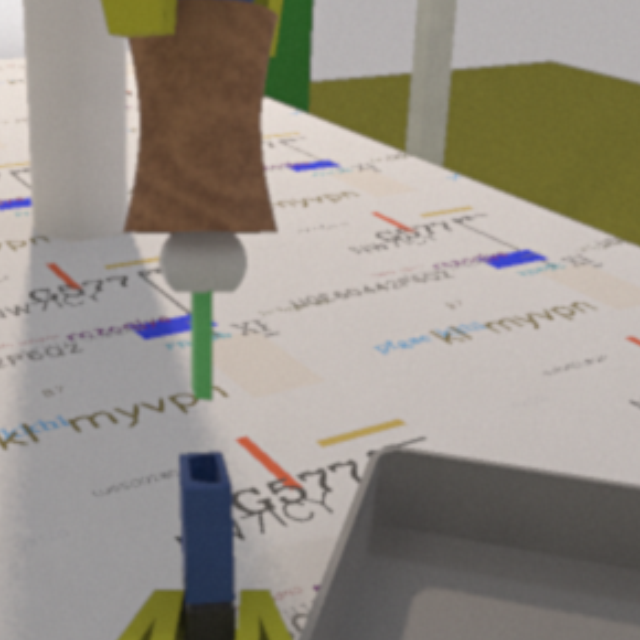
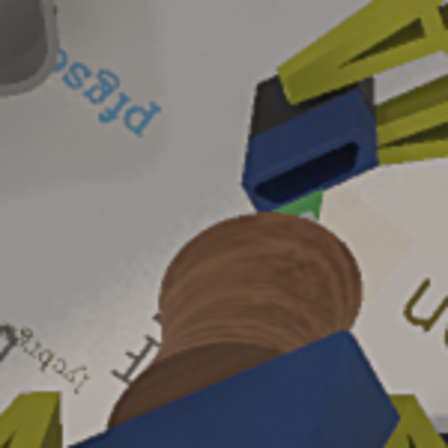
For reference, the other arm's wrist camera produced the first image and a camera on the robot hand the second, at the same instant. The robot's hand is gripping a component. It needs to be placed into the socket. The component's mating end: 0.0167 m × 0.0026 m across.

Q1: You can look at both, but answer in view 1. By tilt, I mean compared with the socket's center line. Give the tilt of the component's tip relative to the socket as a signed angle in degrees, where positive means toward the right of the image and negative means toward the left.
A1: -1.6°
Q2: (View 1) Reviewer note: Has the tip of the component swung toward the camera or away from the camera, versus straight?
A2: The tip has swung 3.7° toward the camera.
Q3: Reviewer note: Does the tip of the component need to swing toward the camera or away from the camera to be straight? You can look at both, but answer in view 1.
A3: The tip needs to swing 3.7° away from the camera.
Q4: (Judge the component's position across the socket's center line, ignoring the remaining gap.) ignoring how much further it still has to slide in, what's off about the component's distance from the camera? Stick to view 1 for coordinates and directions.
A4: it's too far
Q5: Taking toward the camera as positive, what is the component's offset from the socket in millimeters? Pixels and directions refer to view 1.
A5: -5 mm
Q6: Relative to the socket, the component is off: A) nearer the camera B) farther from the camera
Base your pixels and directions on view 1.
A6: B
